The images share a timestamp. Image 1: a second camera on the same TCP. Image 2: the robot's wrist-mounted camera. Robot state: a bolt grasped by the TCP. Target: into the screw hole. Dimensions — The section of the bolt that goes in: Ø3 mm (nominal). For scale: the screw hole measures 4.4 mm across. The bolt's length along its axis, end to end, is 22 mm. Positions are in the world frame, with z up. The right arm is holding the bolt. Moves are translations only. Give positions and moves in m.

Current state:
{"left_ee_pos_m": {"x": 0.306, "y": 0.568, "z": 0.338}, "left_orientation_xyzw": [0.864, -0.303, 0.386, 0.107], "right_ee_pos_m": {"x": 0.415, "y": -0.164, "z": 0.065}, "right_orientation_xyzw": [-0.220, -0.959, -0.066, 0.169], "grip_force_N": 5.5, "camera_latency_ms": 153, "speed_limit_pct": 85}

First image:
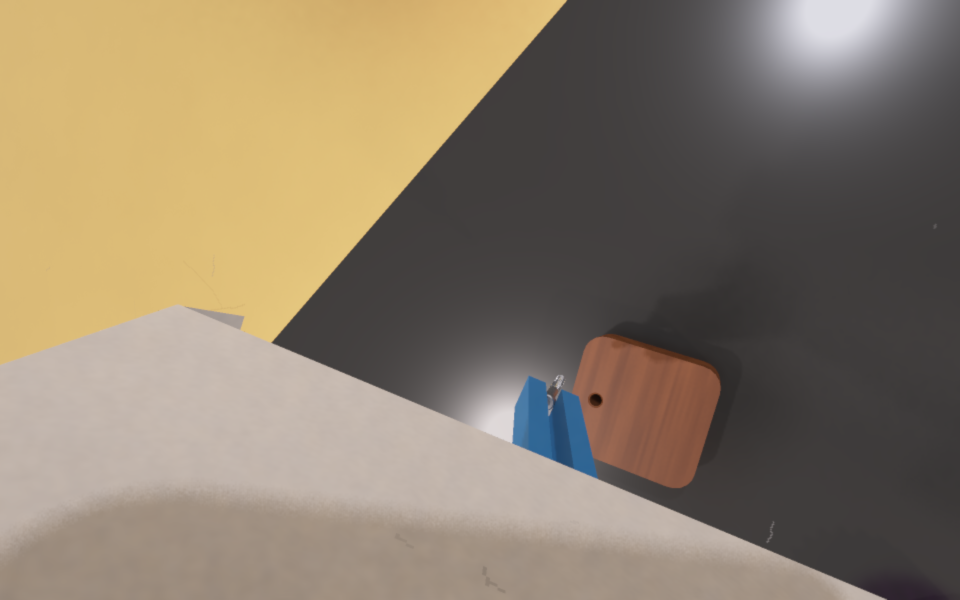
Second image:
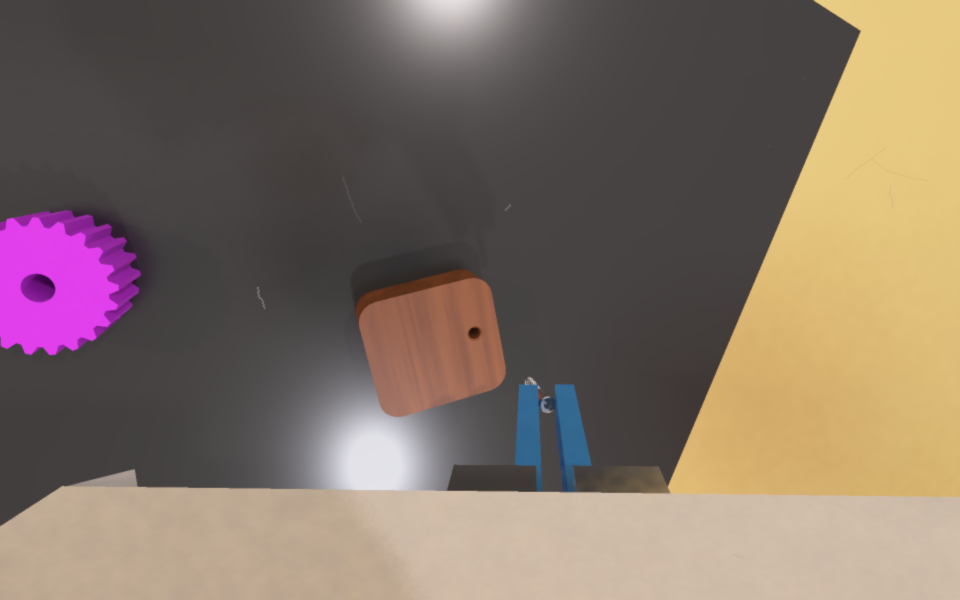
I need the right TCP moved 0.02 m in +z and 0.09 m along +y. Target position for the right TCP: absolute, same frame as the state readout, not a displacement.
{"x": 0.415, "y": -0.074, "z": 0.085}
